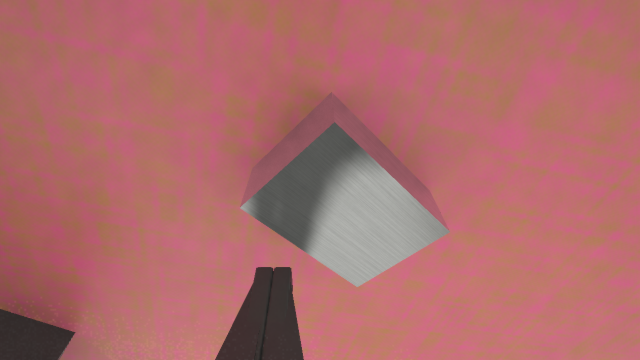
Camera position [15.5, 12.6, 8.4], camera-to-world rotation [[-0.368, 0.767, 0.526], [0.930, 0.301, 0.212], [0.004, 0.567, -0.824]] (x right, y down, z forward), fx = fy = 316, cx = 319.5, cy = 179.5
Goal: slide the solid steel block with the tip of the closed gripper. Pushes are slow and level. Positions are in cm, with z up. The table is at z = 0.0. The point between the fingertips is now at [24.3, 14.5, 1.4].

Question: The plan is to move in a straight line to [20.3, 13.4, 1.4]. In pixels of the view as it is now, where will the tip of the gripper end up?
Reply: [280, 176]

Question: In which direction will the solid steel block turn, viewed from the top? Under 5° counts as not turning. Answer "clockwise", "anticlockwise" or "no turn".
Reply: clockwise
